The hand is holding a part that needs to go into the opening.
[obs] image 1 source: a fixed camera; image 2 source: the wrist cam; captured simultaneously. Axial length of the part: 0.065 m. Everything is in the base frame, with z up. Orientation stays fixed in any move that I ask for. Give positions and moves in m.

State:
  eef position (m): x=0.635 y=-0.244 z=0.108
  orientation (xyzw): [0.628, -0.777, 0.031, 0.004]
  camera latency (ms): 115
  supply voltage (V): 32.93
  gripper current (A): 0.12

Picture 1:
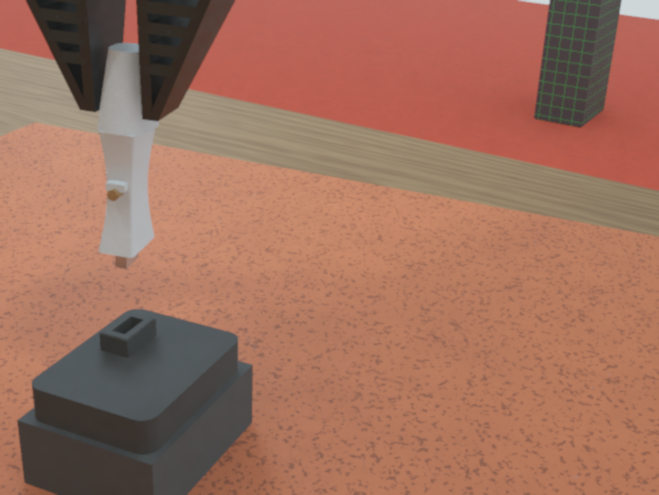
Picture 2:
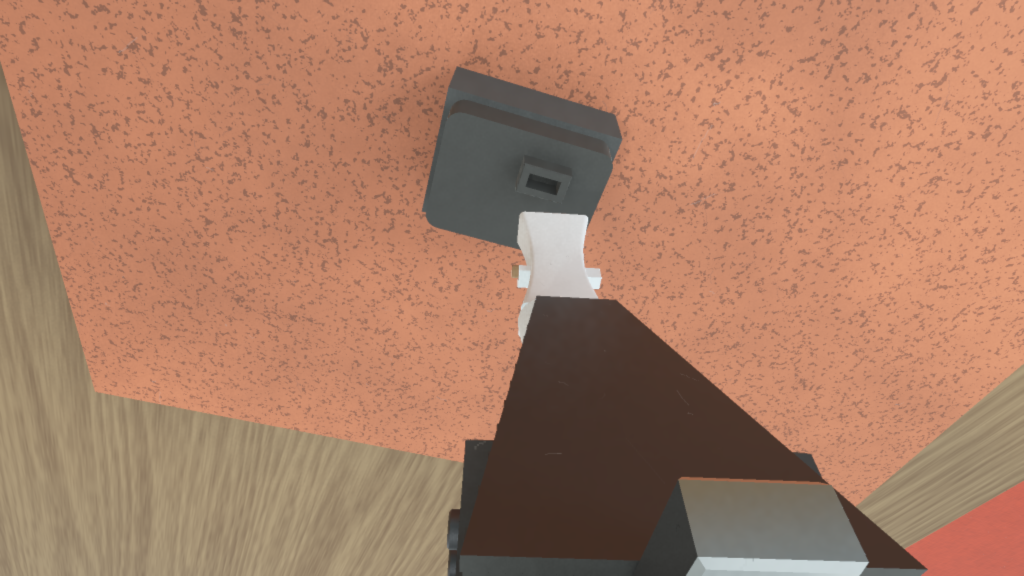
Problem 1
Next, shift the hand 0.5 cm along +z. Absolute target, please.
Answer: x=0.635 y=-0.244 z=0.113
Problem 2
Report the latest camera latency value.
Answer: 115 ms
